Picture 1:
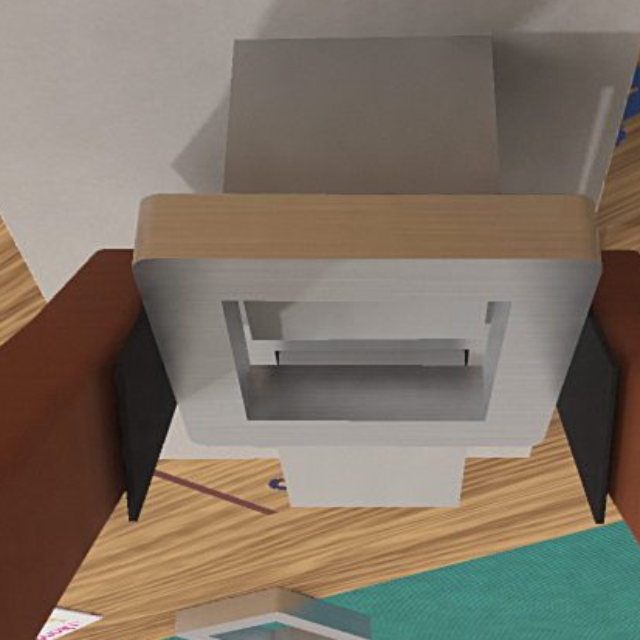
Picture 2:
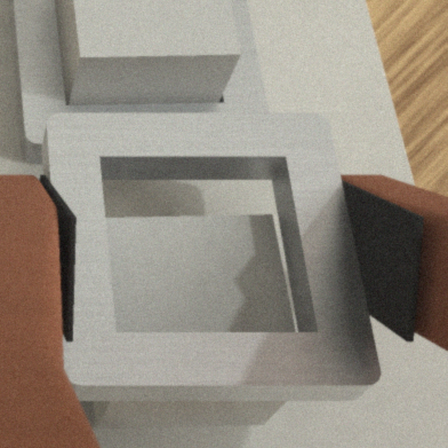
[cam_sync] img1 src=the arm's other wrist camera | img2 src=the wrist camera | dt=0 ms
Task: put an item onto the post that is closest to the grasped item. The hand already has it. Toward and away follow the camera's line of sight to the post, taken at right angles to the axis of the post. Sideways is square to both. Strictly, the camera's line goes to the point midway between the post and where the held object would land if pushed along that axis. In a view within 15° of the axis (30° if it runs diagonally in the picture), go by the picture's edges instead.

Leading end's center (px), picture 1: (366, 307)
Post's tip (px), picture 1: (364, 279)
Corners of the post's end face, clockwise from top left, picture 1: (221, 208), (501, 204), (482, 338), (252, 340)
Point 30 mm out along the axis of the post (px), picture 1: (363, 561)
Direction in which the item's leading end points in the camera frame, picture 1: [0.01, -0.89, 0.46]
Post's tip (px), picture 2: (198, 297)
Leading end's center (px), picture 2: (192, 261)
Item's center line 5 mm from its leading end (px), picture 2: (200, 247)
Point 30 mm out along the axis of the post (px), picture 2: (256, 201)
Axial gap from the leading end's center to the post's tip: 0.01 cm
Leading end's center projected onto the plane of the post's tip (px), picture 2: (192, 262)
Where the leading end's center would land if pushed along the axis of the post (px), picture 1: (366, 306)
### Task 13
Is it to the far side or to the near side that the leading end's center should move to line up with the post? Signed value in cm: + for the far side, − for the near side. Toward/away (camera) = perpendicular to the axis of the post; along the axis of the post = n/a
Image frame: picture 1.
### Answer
-0.55
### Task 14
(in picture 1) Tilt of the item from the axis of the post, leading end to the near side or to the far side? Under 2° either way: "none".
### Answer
none
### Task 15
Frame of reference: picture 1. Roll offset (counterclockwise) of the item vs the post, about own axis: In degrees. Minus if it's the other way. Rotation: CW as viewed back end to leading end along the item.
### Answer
-1
